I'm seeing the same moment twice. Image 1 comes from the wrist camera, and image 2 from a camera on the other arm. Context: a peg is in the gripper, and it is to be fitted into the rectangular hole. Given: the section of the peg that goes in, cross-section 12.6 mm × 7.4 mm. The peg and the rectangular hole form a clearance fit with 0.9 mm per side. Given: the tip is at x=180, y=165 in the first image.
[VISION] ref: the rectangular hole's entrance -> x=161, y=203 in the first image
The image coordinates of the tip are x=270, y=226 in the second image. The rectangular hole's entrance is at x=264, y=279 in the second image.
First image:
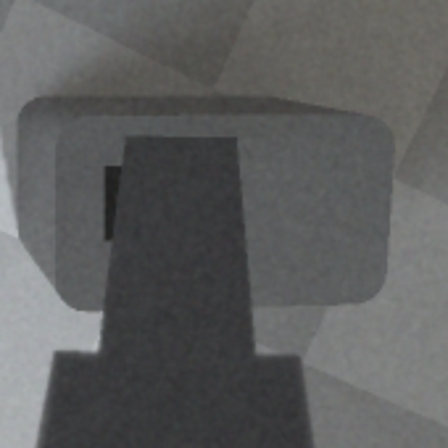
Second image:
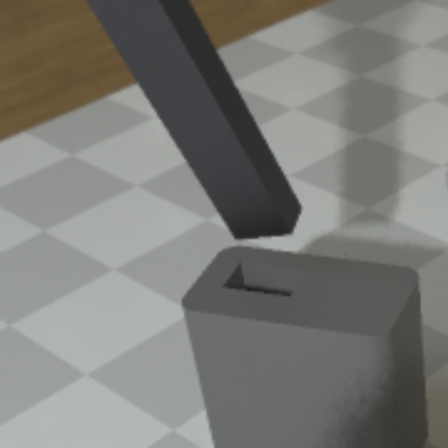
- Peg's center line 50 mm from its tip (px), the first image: x=176, y=370
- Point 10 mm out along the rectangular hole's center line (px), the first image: x=179, y=214
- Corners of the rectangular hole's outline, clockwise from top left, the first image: x=104, y=165, x=219, y=164, x=217, y=239, x=103, y=241
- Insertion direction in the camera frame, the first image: [-0.18, -0.26, 0.95]
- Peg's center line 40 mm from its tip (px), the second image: x=171, y=56
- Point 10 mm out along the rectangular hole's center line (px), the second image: x=257, y=235
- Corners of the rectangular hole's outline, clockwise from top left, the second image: x=240, y=262, x=307, y=271, x=290, y=296, x=221, y=287
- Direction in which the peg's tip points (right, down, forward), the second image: [0.30, 0.60, 0.74]
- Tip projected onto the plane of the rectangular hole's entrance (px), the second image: x=276, y=264
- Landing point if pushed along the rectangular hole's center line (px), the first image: x=164, y=158
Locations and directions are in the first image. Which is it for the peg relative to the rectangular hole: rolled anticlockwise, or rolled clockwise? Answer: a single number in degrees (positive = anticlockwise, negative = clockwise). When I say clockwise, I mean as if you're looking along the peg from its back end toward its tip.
+2
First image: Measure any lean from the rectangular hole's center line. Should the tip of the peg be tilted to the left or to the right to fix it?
The tip should be tilted to the left.
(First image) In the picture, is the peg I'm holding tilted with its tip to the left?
No
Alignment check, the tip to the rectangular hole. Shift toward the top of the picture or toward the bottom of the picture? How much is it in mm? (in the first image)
Down, 5.5 mm
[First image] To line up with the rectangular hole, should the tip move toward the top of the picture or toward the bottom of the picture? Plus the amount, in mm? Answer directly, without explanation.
Down, 5.5 mm
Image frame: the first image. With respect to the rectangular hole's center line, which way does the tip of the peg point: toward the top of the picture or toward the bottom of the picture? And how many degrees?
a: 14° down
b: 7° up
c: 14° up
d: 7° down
c
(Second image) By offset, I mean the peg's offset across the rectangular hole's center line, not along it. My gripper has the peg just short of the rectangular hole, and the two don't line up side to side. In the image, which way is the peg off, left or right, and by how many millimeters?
Right, 2.7 mm
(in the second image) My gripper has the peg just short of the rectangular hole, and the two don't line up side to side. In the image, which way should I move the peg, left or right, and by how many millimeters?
Left, 2.7 mm
